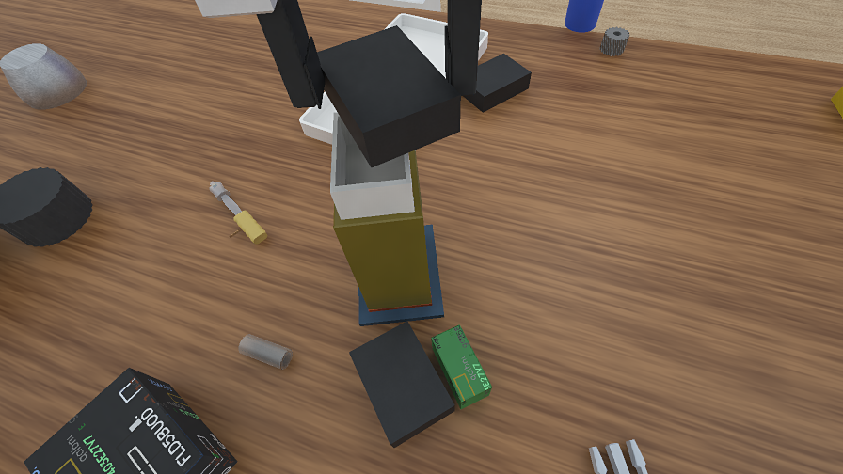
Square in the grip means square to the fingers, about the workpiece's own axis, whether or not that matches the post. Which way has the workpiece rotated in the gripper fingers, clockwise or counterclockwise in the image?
Counterclockwise
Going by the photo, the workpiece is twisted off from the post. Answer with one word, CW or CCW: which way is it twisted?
CCW
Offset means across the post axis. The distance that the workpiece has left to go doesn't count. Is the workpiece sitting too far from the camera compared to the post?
Yes
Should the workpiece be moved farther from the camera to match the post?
No
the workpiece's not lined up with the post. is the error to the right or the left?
to the right
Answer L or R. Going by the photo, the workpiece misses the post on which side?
R
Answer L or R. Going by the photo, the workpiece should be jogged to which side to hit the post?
L
